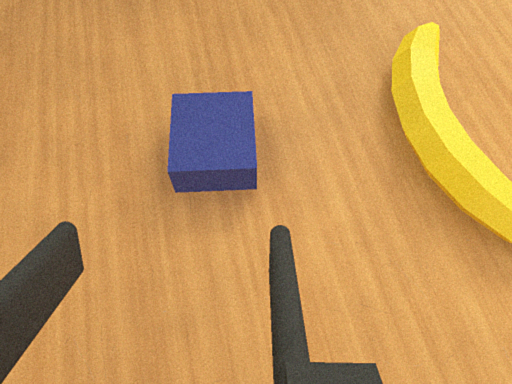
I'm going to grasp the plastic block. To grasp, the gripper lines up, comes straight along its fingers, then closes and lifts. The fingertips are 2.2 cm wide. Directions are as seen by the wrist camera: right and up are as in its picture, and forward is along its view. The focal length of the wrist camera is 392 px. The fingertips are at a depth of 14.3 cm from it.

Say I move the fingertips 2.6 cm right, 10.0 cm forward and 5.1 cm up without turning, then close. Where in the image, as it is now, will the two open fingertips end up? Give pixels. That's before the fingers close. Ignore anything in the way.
(195, 141) and (305, 143)

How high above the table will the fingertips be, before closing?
2.1 cm

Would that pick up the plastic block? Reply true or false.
false
